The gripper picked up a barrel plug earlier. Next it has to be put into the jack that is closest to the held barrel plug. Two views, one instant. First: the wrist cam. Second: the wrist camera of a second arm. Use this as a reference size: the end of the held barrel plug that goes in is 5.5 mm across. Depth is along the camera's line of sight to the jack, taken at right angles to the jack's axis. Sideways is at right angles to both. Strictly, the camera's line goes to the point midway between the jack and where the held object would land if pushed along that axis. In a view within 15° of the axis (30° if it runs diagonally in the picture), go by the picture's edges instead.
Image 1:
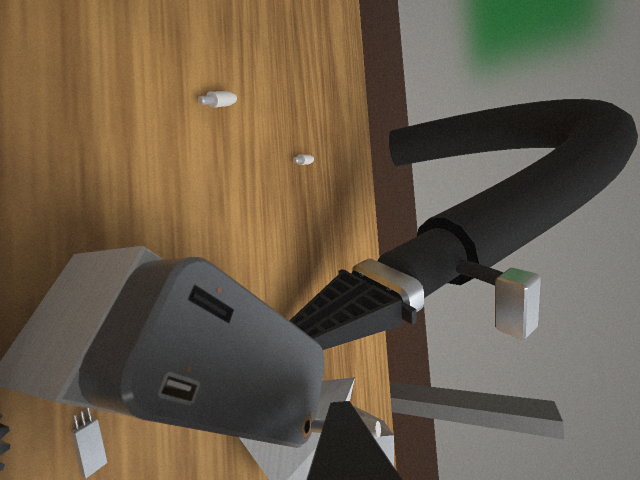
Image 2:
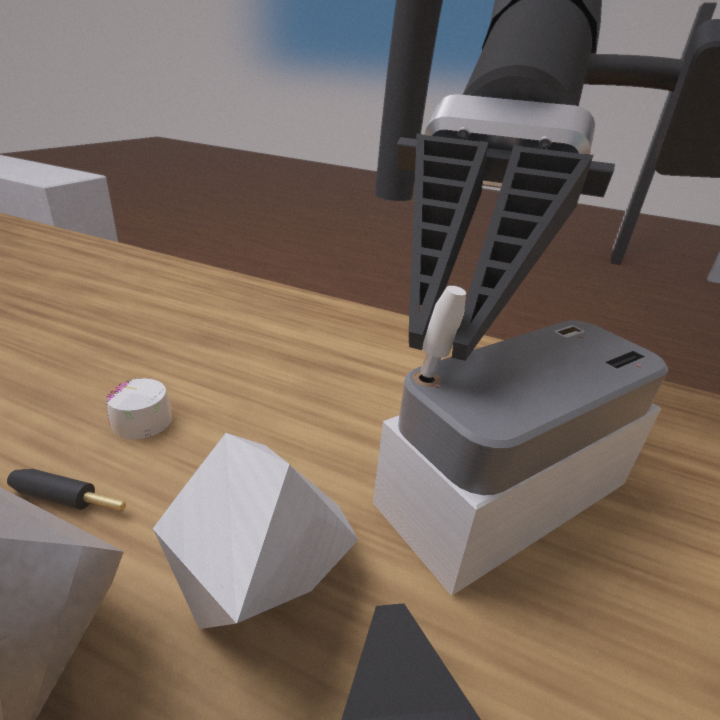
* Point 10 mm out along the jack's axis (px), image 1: (325, 430)
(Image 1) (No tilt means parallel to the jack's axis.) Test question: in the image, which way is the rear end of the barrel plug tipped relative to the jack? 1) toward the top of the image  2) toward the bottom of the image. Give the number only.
1
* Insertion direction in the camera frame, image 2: [-0.07, 0.85, 0.52]
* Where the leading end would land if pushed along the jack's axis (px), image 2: (426, 380)
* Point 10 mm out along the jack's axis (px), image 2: (430, 355)
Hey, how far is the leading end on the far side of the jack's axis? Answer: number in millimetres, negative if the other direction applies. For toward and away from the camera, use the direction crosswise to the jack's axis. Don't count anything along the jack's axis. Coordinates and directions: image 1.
1
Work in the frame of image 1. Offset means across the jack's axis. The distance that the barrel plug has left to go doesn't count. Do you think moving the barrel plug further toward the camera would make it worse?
No
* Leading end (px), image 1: (312, 426)
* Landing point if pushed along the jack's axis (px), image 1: (308, 425)
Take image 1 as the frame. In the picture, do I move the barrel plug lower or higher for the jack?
Move it lower in the picture.
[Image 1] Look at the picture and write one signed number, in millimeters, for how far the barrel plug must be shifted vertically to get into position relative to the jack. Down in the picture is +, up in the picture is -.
+1 mm
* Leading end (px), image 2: (427, 374)
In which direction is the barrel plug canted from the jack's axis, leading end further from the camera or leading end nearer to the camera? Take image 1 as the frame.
Further
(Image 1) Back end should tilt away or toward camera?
away
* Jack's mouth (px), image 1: (307, 426)
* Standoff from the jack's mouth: 3 mm
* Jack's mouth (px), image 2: (426, 378)
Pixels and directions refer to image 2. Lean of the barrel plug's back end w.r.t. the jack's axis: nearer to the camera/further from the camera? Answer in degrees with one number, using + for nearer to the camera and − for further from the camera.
1
